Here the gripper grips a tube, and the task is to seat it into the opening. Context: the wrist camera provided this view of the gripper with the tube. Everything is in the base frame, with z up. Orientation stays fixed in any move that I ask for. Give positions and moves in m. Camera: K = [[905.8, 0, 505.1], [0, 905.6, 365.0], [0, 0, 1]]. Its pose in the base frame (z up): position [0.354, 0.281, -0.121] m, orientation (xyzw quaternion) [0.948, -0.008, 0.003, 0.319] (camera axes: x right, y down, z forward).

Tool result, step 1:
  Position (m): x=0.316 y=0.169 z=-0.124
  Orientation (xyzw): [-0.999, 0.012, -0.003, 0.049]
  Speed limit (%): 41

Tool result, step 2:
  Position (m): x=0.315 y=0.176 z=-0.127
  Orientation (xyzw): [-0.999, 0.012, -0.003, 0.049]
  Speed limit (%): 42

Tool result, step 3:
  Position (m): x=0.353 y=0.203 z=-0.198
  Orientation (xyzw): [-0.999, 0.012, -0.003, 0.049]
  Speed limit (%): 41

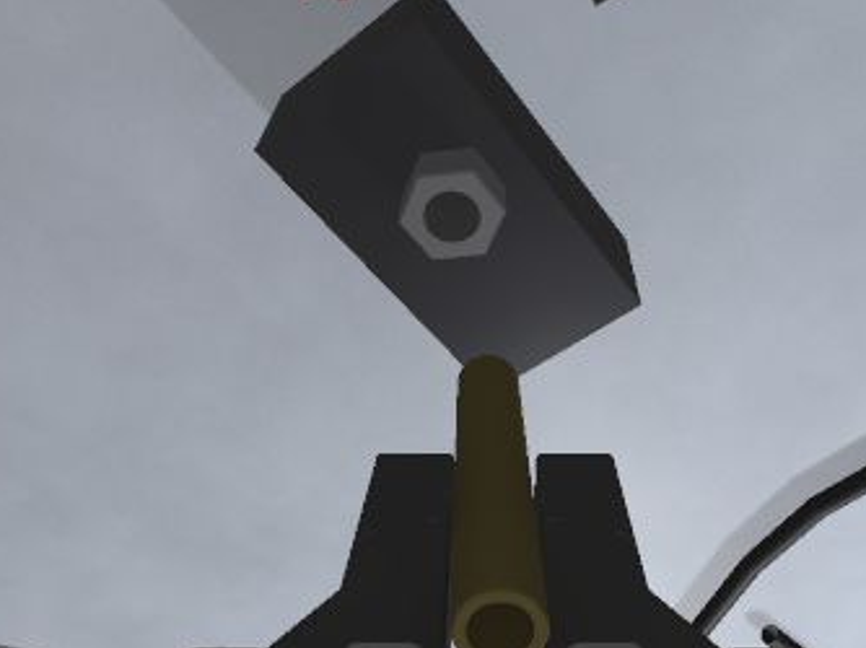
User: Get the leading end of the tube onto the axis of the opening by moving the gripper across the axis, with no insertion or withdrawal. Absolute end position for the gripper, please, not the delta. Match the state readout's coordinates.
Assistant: x=0.347 y=0.214 z=-0.198
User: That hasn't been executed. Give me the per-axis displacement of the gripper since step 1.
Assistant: x=0.037 y=0.034 z=-0.074
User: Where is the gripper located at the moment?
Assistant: x=0.353 y=0.203 z=-0.198
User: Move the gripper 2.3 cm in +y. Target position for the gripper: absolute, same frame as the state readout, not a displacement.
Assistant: x=0.353 y=0.226 z=-0.198
